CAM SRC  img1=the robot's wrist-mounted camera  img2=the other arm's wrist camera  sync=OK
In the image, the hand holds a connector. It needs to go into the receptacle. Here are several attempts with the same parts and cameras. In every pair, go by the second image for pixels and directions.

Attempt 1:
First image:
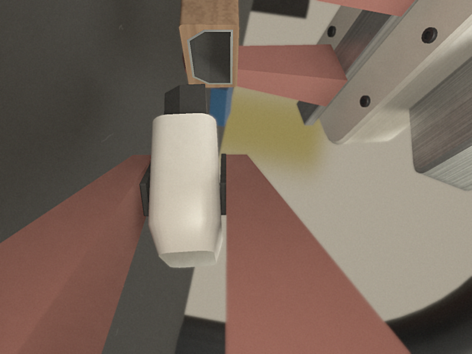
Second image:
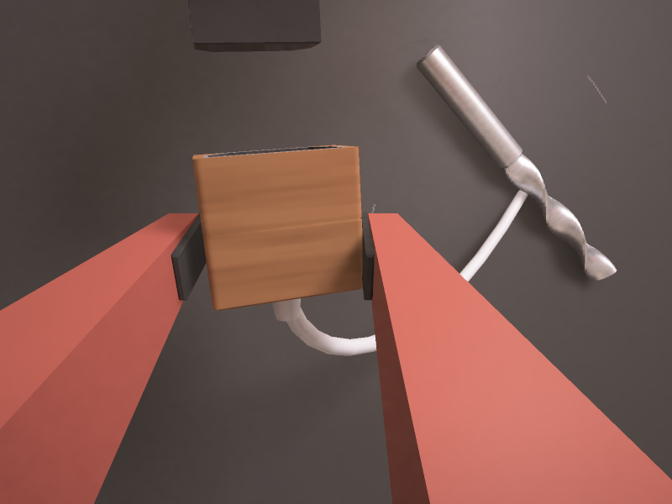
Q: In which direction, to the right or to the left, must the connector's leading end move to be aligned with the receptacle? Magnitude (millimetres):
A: right, 1 mm
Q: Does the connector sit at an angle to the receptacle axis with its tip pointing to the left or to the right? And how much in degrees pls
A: left, 0.7 degrees
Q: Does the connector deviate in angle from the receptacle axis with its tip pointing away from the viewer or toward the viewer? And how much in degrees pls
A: away, 2.7 degrees
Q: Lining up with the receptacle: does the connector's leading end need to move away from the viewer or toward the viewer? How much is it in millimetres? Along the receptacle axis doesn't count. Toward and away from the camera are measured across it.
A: toward, 6 mm
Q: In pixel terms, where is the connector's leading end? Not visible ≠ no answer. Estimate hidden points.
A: (255, 47)
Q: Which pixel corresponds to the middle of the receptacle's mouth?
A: (272, 151)

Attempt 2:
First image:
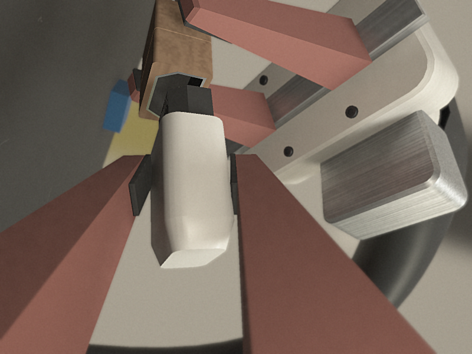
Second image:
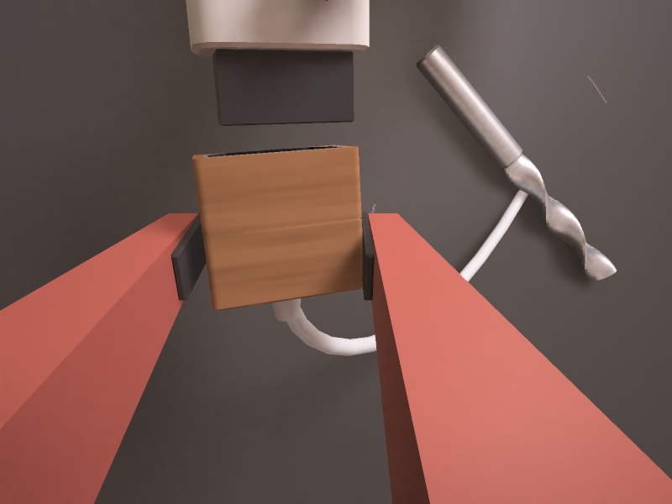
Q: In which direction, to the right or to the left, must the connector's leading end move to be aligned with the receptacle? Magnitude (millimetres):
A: left, 2 mm
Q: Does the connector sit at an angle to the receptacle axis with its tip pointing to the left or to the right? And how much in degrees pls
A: left, 2.0 degrees
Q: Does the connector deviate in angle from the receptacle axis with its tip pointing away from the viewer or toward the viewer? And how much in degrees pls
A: away, 2.4 degrees
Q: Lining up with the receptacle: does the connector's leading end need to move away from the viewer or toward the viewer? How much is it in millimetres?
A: away, 2 mm
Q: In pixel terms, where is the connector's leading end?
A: (283, 123)
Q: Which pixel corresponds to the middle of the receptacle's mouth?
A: (272, 151)

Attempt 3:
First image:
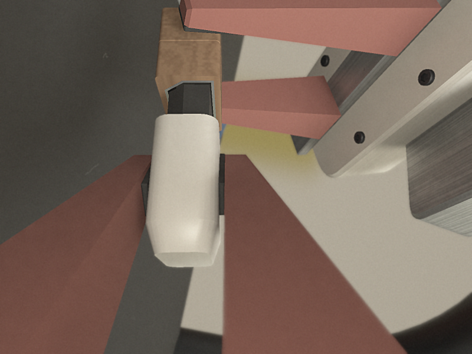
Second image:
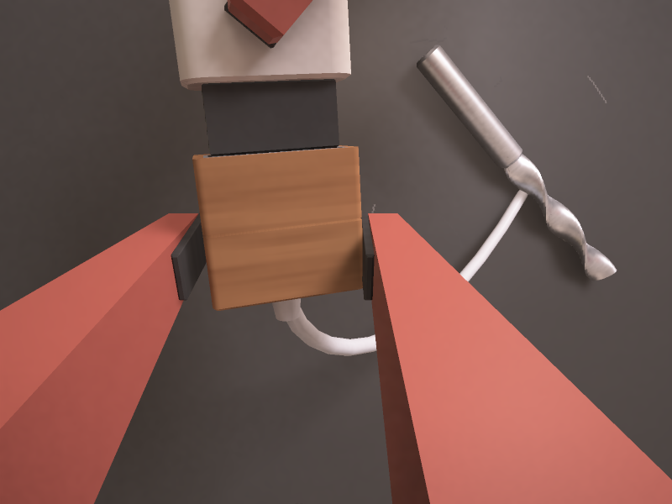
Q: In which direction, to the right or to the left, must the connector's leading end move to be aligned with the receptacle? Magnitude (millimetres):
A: 0 mm
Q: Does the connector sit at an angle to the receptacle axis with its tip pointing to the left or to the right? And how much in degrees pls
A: 0.0 degrees
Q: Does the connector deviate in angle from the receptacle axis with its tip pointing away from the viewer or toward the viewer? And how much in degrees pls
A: 0.0 degrees
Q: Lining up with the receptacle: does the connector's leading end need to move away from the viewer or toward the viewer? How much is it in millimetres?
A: 0 mm
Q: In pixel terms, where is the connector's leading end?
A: (272, 150)
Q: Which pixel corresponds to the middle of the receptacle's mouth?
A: (272, 151)

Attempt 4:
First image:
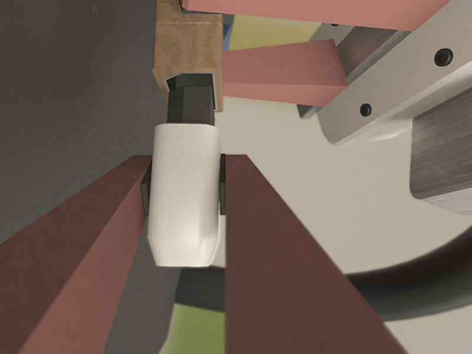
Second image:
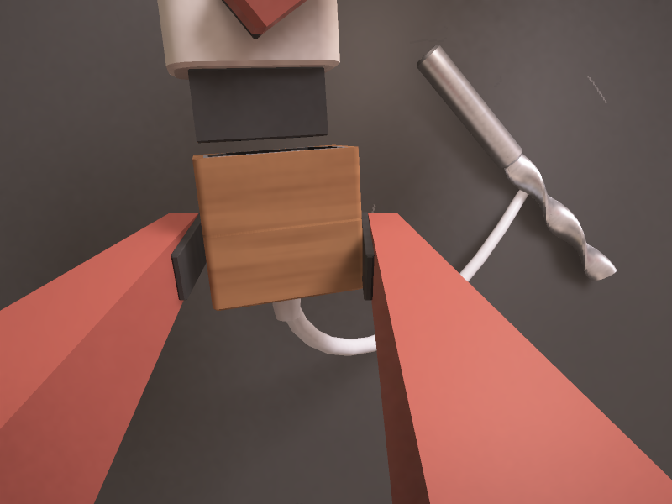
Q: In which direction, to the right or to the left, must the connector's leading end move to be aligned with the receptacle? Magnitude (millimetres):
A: right, 2 mm
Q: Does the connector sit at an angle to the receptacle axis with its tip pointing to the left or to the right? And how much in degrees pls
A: left, 0.4 degrees
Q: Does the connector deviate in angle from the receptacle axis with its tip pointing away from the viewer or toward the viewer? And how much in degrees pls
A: toward, 1.4 degrees
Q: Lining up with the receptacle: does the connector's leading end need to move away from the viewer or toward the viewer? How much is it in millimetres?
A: 0 mm
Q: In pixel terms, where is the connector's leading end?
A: (260, 139)
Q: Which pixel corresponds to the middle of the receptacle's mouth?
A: (272, 151)

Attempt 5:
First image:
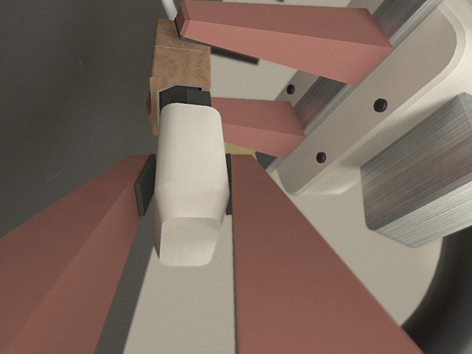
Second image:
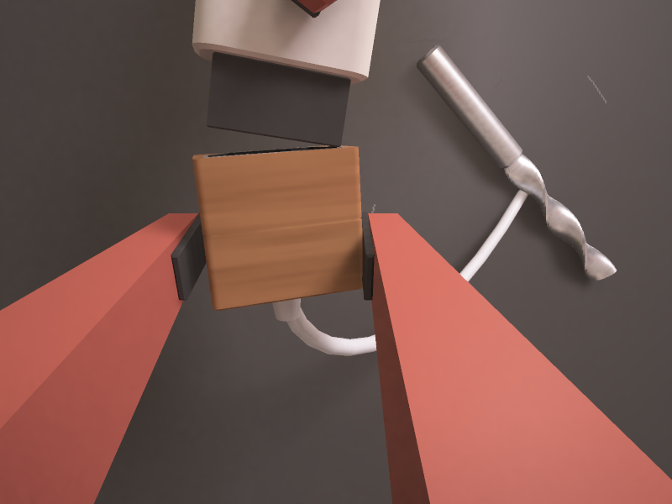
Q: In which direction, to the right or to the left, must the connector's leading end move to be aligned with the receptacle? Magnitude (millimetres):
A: 0 mm
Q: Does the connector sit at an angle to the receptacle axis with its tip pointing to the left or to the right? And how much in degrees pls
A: left, 12.3 degrees
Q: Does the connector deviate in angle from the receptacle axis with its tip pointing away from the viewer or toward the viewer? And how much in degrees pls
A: toward, 0.6 degrees
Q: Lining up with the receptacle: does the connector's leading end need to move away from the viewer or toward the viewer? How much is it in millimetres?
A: away, 2 mm
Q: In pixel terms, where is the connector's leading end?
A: (272, 137)
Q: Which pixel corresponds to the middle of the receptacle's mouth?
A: (272, 151)
